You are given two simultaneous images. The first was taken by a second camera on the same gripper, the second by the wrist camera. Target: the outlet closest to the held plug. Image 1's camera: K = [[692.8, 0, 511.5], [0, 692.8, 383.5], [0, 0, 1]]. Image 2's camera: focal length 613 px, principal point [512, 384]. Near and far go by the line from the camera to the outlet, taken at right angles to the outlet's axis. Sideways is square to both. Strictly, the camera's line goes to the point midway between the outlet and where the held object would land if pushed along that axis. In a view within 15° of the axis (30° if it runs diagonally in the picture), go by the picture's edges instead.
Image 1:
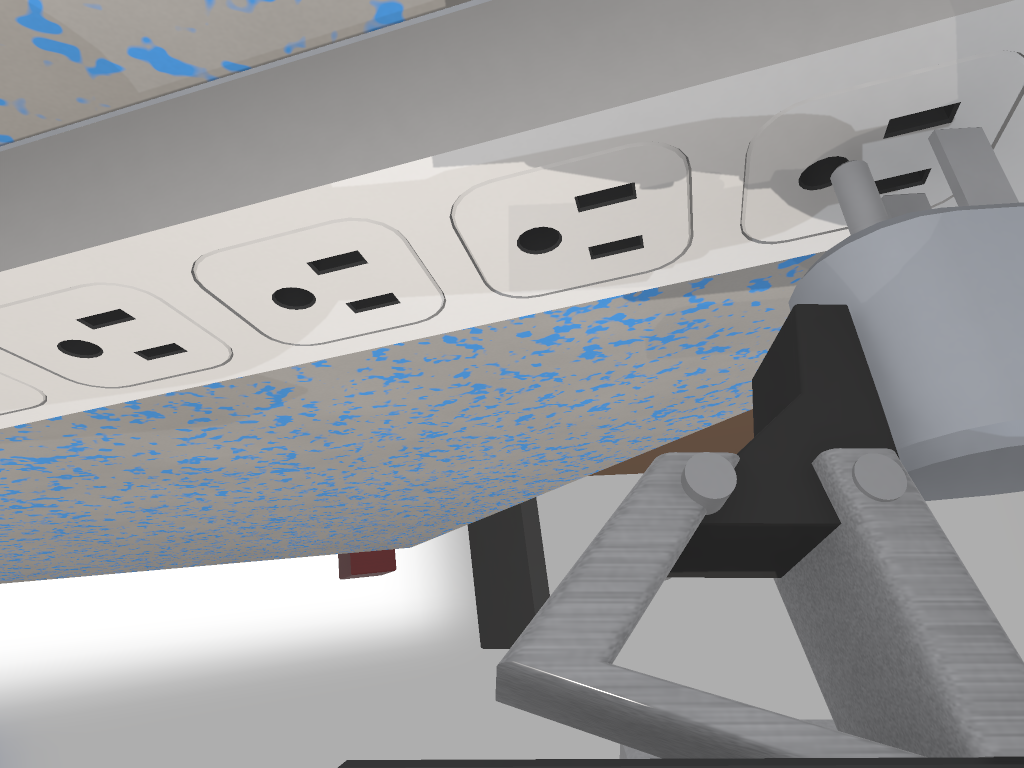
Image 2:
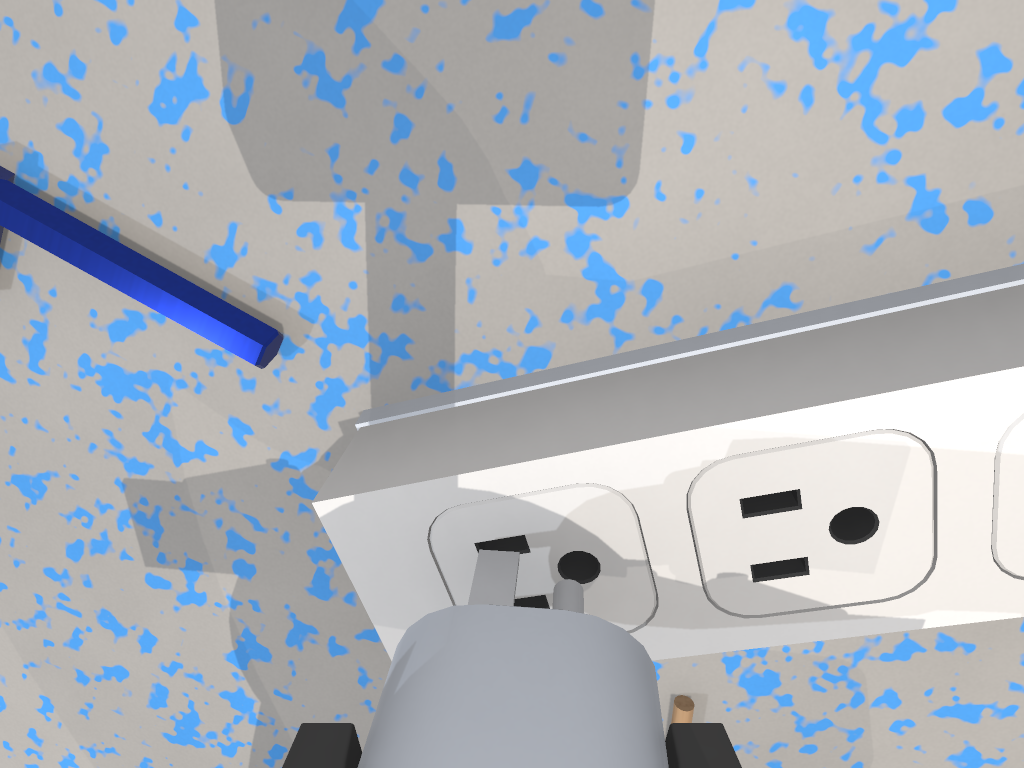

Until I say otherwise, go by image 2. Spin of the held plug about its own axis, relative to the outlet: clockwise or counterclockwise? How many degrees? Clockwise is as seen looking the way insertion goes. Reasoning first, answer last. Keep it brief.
Across its tip, its midline runs from [481, 582] to [583, 589]
Matched to the outlet, that would run from [483, 593] to [581, 578]
So it's rolled about 16° clockwise
So: Clockwise, 16°
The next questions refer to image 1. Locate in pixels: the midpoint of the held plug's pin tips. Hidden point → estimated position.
[889, 167]
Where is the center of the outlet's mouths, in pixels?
[868, 163]
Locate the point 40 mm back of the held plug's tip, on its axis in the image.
[1002, 443]
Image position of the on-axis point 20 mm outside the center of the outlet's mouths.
[917, 285]
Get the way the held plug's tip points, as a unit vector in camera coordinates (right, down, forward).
[-0.10, -0.91, 0.41]
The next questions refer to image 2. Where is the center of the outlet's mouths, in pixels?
[543, 573]
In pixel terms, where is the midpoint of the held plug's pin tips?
[531, 585]
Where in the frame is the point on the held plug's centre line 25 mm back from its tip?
[518, 732]
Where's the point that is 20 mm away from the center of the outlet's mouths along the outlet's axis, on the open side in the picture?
[536, 679]
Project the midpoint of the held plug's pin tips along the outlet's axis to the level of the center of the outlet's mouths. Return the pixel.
[532, 577]
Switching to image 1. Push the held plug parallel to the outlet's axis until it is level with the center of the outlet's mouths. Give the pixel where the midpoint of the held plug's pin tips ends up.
[885, 156]
